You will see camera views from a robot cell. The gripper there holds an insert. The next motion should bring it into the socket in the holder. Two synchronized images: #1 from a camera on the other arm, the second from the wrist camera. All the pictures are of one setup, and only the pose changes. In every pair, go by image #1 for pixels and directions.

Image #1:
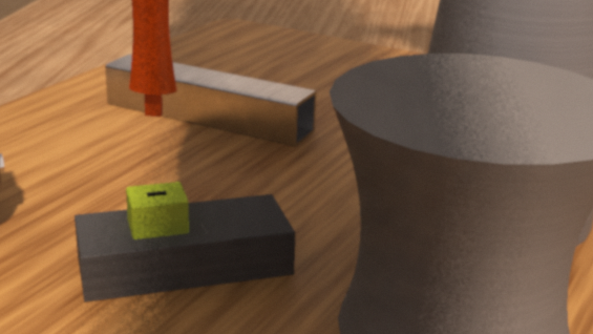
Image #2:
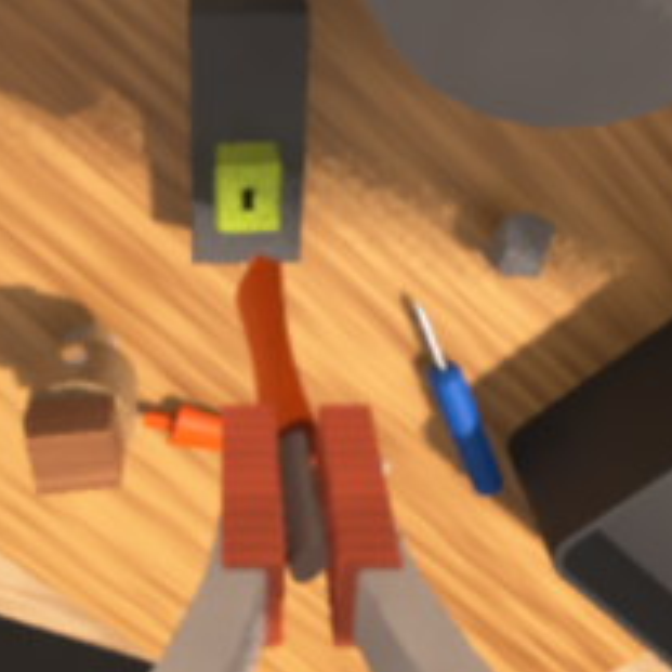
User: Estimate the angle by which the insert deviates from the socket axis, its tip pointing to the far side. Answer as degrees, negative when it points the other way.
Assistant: 3

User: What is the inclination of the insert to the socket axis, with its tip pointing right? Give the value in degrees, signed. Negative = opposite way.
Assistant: 0

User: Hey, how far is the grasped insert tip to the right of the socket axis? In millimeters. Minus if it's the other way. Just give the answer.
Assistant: 0

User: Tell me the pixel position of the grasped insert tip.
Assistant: (153, 115)

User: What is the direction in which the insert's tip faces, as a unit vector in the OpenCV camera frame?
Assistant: [-0.03, 0.89, 0.45]

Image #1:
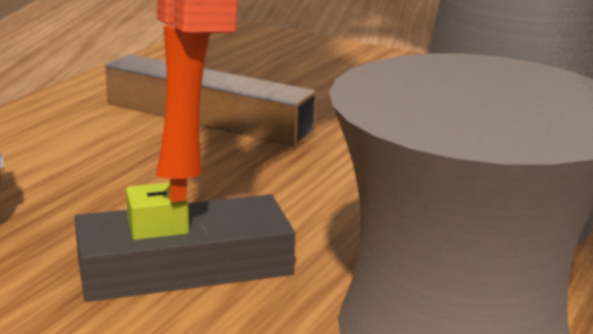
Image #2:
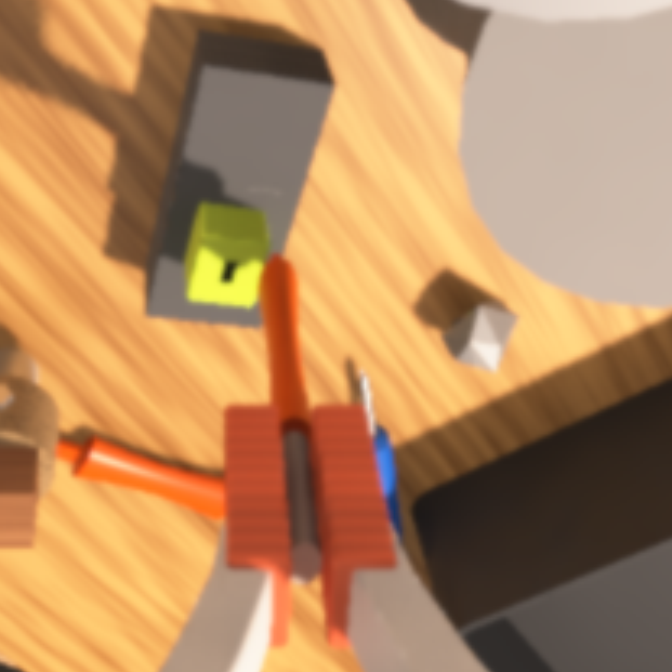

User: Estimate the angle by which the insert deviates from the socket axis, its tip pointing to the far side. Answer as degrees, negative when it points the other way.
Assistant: -6

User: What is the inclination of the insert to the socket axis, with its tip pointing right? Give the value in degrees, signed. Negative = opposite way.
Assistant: -5

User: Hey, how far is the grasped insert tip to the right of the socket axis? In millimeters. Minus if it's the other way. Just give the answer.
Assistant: 6

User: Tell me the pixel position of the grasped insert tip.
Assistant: (177, 200)

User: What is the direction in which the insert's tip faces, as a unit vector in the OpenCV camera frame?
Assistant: [-0.09, 0.95, 0.31]

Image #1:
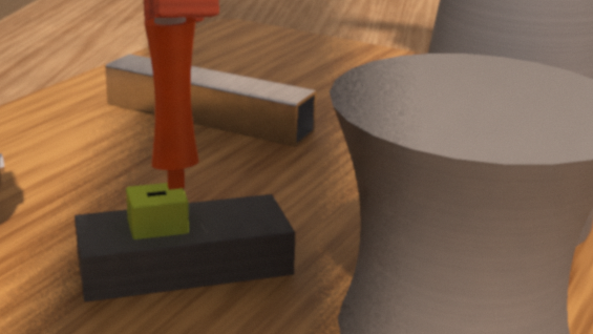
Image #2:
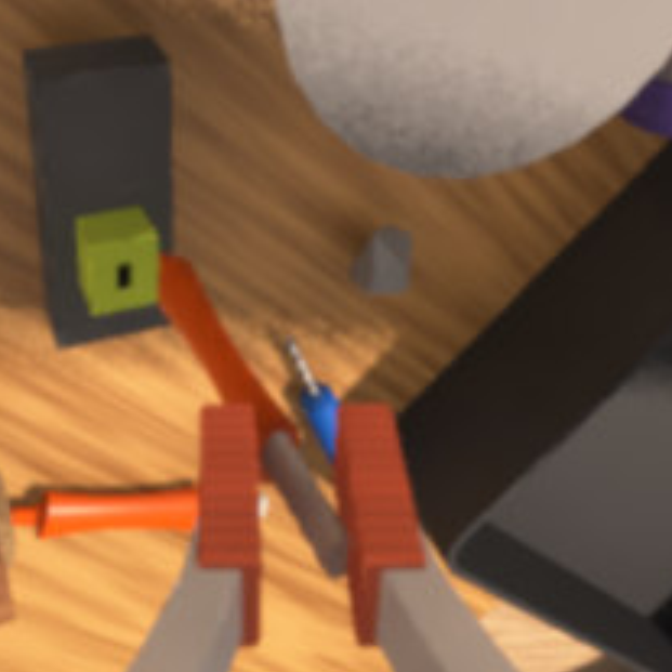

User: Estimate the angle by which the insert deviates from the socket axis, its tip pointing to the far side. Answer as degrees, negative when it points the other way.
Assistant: 3

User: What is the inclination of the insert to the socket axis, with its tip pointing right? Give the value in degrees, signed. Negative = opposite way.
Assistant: 1

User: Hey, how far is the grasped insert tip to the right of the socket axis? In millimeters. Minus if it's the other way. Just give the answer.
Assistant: 6

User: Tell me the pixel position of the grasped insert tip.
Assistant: (176, 187)

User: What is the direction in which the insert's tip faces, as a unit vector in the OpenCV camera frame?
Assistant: [-0.02, 0.88, 0.47]

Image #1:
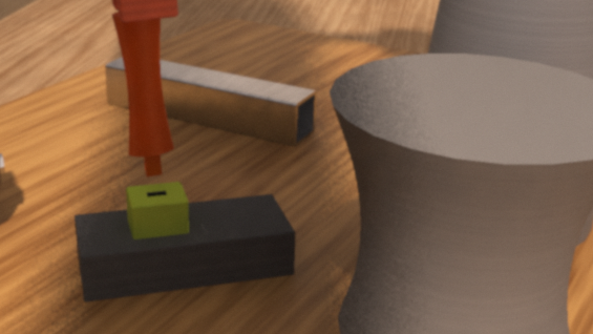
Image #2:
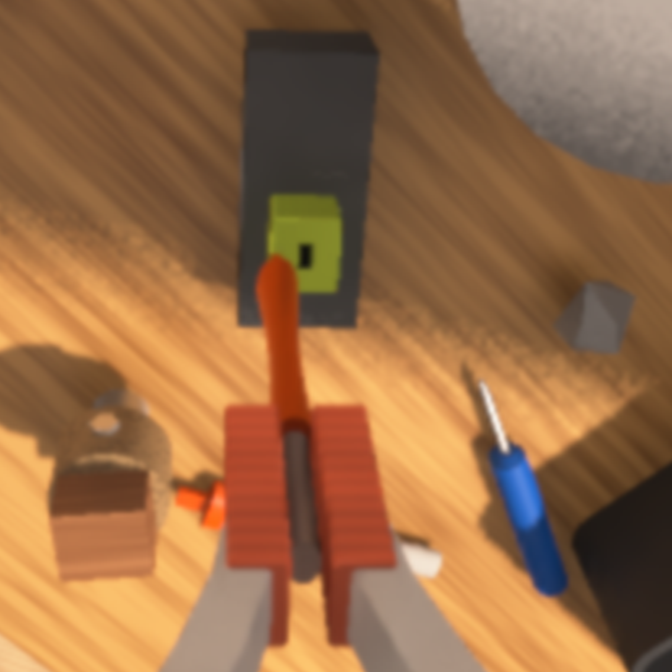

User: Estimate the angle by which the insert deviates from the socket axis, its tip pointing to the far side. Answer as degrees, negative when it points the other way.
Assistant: 0

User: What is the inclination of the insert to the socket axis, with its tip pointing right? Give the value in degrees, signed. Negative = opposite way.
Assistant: 3

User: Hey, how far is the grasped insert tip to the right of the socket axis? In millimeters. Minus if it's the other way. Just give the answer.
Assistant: -1

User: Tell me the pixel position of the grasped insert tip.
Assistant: (153, 174)

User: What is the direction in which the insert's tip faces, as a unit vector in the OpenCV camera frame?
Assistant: [0.04, 0.90, 0.43]
